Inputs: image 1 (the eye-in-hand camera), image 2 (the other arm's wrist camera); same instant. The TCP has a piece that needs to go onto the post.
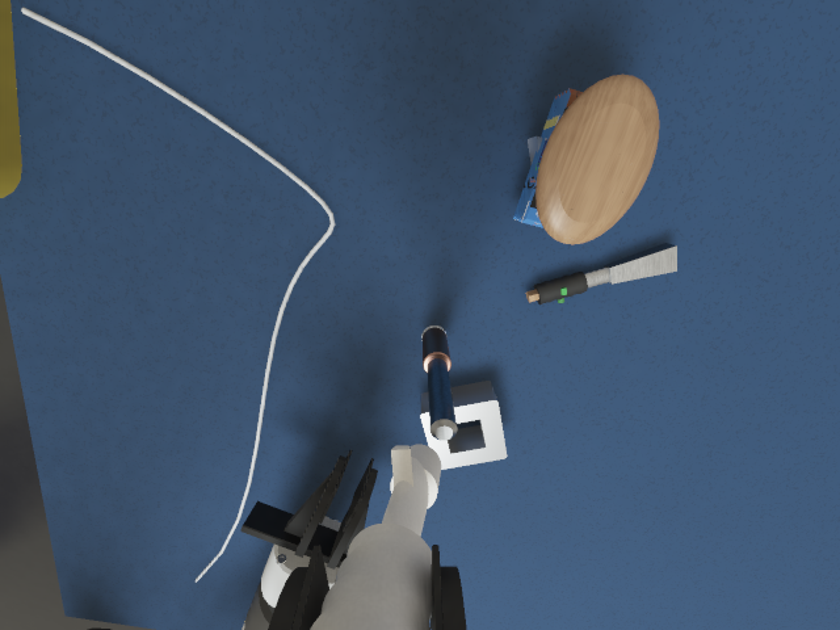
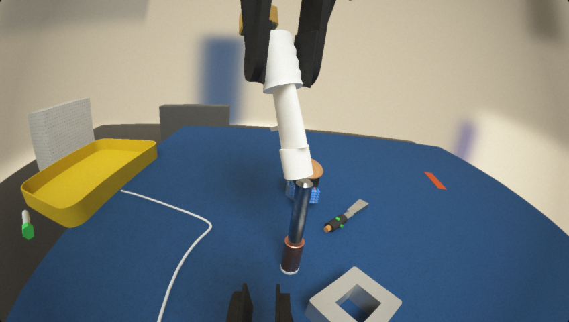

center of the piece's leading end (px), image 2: (298, 176)
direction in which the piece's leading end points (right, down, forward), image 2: [0.18, 0.97, 0.15]
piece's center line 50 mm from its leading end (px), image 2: (281, 79)

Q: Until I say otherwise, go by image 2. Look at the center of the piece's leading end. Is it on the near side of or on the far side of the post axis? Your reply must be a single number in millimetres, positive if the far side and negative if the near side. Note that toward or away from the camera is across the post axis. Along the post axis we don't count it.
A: -10.7
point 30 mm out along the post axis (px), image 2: (312, 130)
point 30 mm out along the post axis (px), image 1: (451, 508)
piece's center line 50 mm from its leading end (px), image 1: (385, 586)
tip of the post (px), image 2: (304, 180)
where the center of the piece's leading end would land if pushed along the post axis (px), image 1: (420, 448)
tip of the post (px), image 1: (444, 433)

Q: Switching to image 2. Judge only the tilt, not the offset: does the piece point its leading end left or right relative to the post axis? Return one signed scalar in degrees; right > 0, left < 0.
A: 18

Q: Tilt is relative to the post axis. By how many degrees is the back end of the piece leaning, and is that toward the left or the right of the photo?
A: 18°, toward the left.
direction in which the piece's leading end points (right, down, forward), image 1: [0.15, -0.06, 0.99]

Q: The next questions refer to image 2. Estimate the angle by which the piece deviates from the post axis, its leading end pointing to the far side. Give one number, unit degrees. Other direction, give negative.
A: -12

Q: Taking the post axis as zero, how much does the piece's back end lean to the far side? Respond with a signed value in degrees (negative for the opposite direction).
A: 12

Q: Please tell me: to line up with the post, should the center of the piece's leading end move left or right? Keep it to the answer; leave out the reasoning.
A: right

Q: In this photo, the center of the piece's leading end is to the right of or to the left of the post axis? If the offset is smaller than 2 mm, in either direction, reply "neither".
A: left
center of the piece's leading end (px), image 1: (420, 464)
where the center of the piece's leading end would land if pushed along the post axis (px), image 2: (297, 188)
